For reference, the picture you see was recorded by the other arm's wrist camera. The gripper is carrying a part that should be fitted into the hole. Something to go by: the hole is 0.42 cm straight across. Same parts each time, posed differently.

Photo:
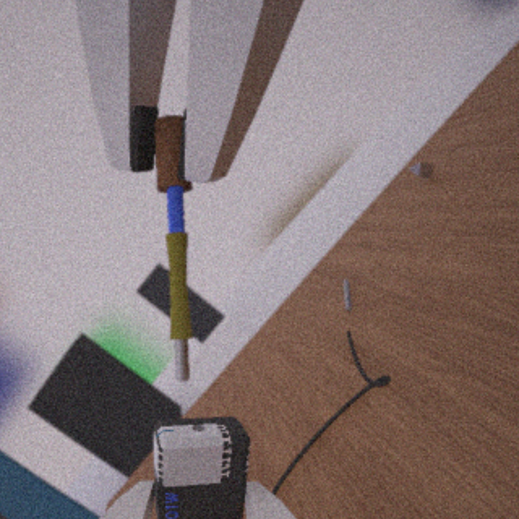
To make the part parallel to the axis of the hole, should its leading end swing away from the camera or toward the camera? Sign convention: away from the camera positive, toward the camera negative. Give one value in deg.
12
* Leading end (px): [183, 380]

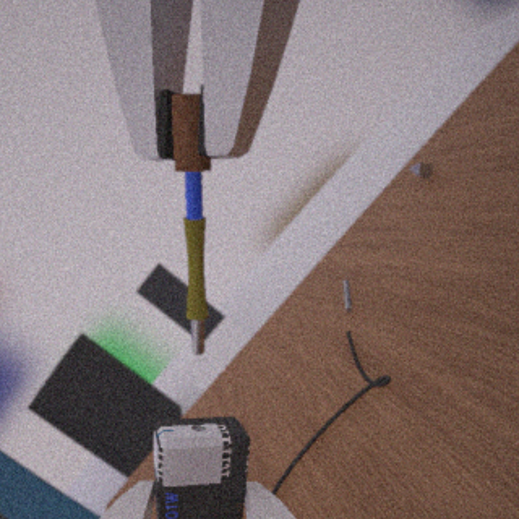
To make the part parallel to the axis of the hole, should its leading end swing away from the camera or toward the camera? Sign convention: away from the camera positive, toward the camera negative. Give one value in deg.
-6
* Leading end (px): [198, 353]

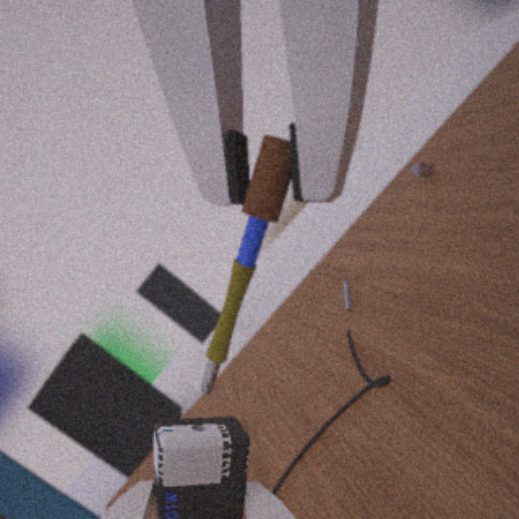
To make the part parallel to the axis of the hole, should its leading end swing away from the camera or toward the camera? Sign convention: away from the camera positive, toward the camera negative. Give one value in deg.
-7
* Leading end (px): [205, 391]

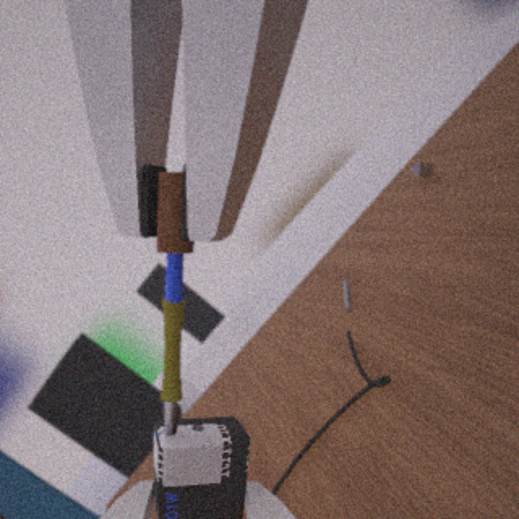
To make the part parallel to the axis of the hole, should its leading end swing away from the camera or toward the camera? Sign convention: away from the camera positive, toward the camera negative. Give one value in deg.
0
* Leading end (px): [170, 433]

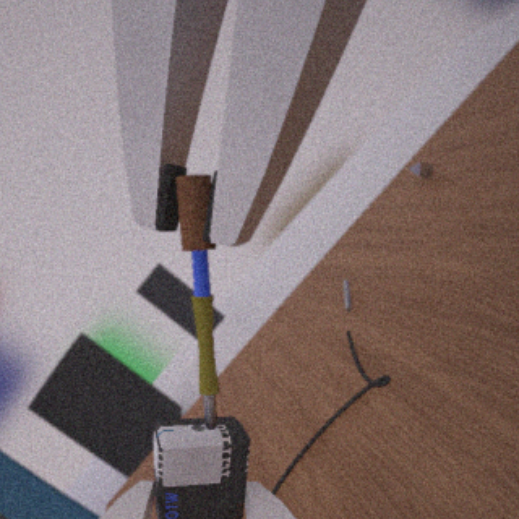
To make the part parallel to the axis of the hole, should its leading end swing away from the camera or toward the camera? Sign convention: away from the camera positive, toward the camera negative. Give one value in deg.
4
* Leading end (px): [211, 427]
